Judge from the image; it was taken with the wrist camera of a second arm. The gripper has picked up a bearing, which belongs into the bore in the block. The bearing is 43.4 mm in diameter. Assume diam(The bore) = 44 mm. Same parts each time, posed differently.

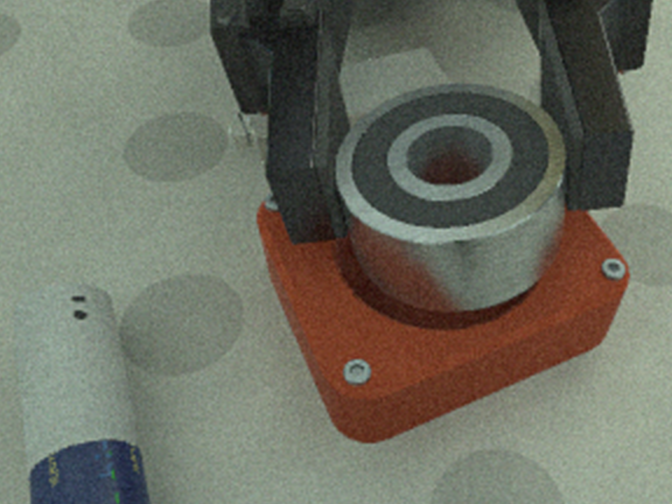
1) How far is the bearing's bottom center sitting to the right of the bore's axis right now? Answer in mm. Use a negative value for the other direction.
3.4
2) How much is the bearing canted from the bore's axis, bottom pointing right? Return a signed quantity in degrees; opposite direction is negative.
8

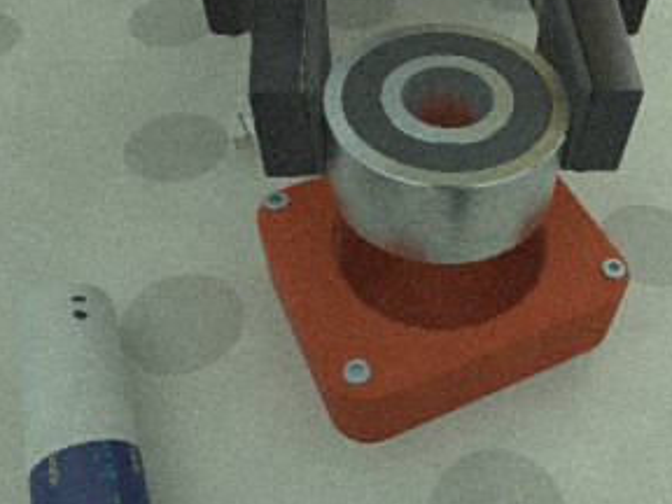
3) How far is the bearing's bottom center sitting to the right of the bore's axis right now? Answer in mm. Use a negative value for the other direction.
-0.5
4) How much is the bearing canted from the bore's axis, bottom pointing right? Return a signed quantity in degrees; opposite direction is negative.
0

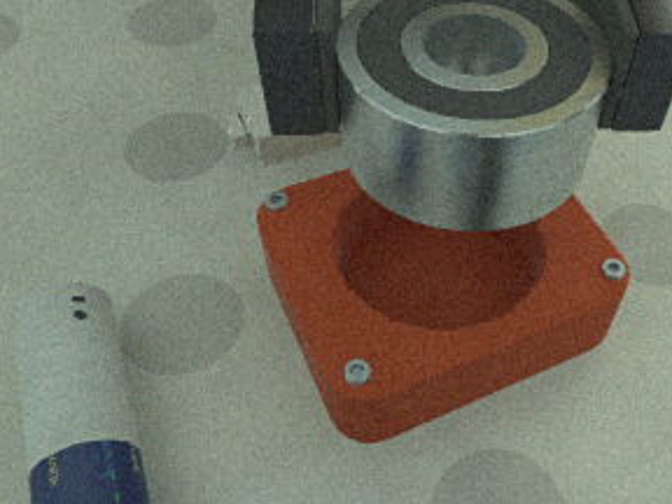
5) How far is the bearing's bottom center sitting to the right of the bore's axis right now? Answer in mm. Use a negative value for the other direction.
3.3
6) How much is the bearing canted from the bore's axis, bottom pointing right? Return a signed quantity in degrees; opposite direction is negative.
0

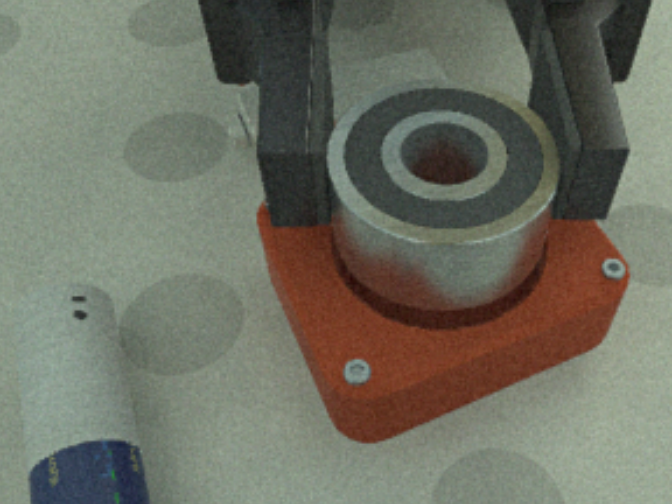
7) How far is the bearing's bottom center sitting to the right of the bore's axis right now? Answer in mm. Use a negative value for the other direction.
-0.3
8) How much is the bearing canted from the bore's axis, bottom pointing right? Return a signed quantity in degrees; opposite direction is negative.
0
